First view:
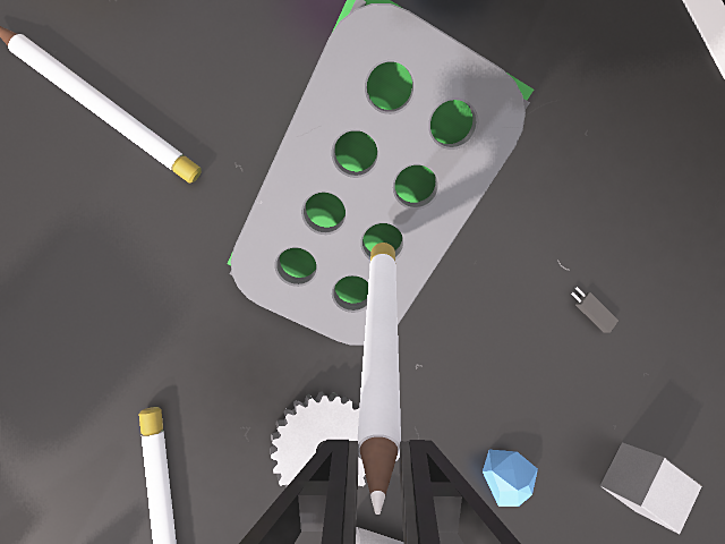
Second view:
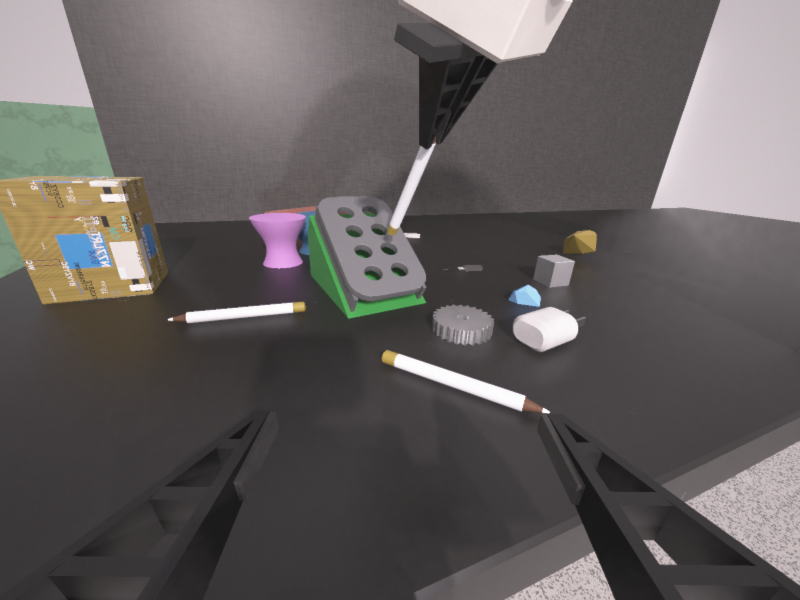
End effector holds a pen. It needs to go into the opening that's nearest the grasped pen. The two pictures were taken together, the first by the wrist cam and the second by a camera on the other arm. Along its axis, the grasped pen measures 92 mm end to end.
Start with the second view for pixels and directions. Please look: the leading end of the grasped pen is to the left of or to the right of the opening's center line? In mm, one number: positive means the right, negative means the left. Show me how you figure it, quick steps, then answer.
Leading end at (391, 232), opening at (389, 248)
Gap along the axis ≈ 15.3 mm
Pushed straight in, it lands at (386, 246)
Its miss has a component of 3.2 px to the left
Scale that way ≈ 1.2 px/mm
Offset = 3.2 / 1.2 = 2.7 mm
Answer: -2.7

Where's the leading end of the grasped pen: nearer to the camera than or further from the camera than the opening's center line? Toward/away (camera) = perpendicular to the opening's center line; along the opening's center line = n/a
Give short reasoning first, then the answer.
The second view: leading end at (391, 232), opening at (389, 248)
The first view: leading end at (383, 252), opening at (382, 243)
Let g be the gap along the axis, d the offset away from the second view's camera, and s the offset to the right in the second view
s ≈ -2.7 mm
In the second view it looks 11.9 mm out along the axis: 0.74 g + 0.67 d = 11.9
In the first view it looks -0.1 mm across the axis (right is positive): 0.93 d + 0.37 s = -0.1
Solving: g = 15.2 mm, d = 1.0 mm
Answer: Further

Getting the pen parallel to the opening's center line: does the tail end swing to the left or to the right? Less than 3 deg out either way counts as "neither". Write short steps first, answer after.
Leading end at (391, 232)
50 mm back along its center line: (412, 181)
If it were straight, that would be at (410, 179)
The difference has a component of 2.6 px to the right
At about 1.48 px/mm, that's 2.6 / 1.48 = 1.8 mm
Its tail end leans asin(1.8 / 50) = 2° that way, so its leading end points to the left
Answer: neither

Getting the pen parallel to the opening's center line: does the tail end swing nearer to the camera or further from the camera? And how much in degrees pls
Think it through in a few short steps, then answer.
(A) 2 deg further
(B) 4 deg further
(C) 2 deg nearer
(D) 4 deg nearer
If it were straight, the pen would be seen about 50° from end-on
It's seen about 48° from end-on
Its tail end leans 50 - 48 = 2° nearer to the camera, so its leading end points further from the camera
Answer: A

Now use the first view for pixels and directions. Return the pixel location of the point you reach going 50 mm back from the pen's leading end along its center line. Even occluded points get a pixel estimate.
(381, 346)

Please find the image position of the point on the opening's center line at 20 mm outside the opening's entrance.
(383, 266)

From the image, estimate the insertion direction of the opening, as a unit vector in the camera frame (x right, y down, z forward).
[0.01, -0.42, 0.91]

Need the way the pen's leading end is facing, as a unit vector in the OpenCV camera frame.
[0.04, -0.47, 0.88]

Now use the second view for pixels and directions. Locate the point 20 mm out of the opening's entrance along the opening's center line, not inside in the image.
(395, 230)

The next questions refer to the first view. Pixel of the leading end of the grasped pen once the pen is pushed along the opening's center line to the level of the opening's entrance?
(382, 235)

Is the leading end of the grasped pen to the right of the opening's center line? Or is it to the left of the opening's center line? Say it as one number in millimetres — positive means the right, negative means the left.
-0.1

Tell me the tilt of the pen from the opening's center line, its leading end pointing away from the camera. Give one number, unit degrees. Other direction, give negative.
-3

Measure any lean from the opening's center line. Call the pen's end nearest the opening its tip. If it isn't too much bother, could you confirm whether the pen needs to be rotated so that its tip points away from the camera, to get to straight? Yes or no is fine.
Yes
